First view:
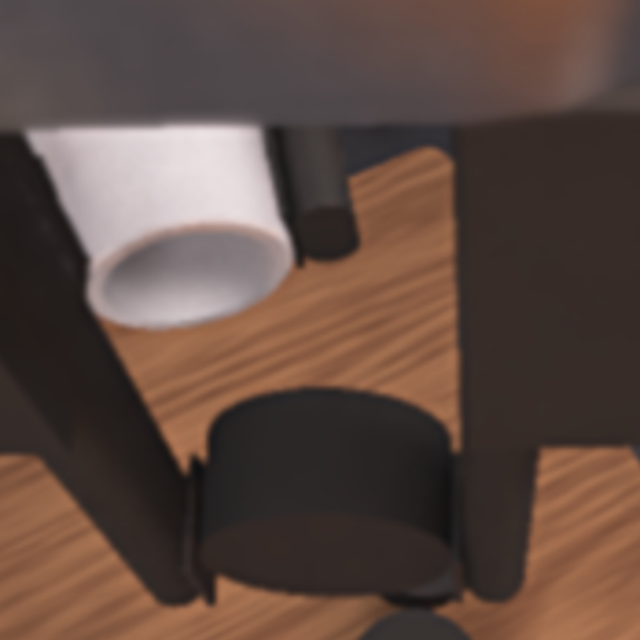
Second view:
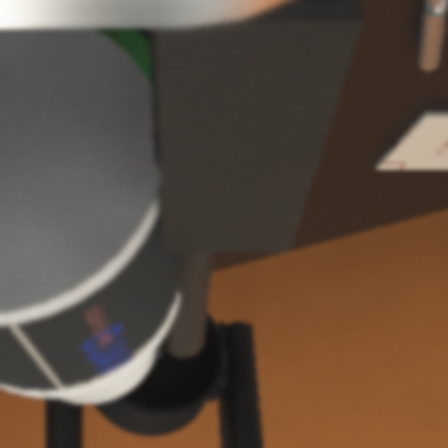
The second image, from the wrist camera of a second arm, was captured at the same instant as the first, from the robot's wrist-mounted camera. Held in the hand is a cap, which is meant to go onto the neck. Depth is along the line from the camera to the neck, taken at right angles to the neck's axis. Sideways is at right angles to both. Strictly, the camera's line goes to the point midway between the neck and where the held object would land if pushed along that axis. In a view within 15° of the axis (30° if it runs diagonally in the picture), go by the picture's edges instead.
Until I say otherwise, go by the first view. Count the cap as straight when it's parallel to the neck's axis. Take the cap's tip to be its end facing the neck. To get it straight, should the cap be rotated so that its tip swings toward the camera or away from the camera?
Toward the camera
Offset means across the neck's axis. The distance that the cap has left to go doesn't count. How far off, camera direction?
4.9 mm too far from the camera.
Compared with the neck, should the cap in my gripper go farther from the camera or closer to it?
It should go closer to the camera.
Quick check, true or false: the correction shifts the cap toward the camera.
True
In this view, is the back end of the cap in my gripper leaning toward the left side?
Yes
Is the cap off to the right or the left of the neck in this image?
The right
